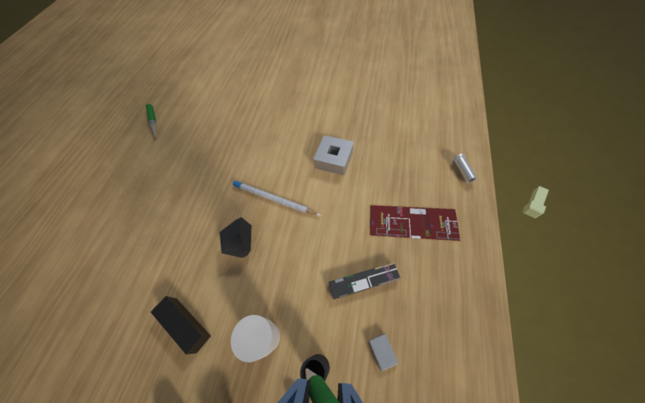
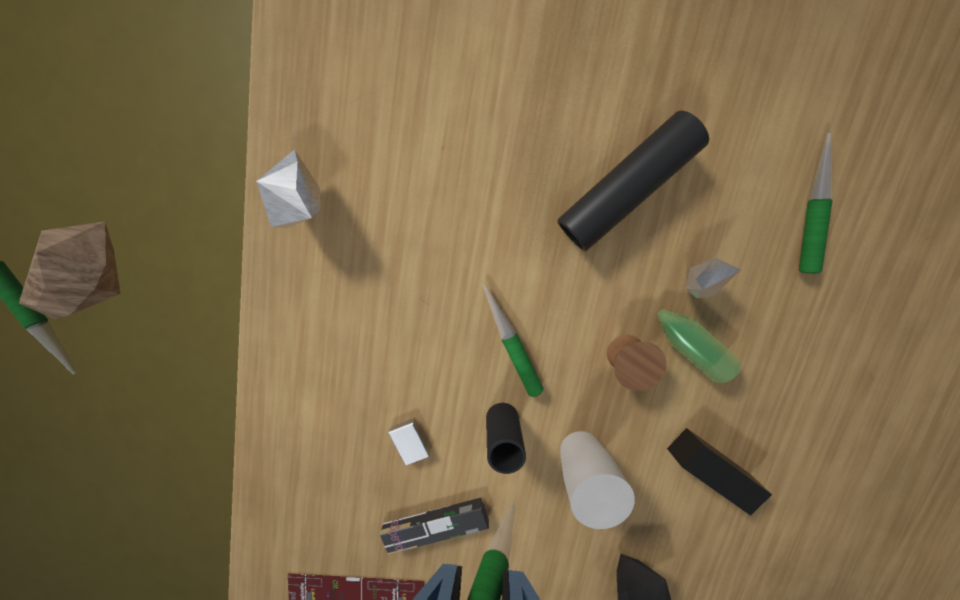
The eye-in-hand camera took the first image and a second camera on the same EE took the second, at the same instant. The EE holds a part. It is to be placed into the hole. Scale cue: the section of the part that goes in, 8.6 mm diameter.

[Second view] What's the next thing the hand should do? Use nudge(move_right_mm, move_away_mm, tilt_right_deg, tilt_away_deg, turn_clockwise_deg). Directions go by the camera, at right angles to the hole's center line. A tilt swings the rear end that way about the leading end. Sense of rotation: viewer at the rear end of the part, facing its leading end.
nudge(-0.8, -4.4, 15, 8, 0)
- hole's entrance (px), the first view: (313, 372)
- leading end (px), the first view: (306, 370)
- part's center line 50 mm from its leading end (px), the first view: (322, 398)
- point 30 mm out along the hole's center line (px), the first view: (307, 379)
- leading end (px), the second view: (513, 504)
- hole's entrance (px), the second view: (506, 457)
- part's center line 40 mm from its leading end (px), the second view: (489, 580)
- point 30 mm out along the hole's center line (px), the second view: (511, 502)
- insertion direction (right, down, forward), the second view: [0.00, -0.21, 0.98]
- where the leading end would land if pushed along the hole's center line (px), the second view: (509, 465)
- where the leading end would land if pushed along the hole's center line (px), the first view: (311, 365)
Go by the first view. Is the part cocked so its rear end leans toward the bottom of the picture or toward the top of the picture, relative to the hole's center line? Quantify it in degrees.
down, 7 degrees
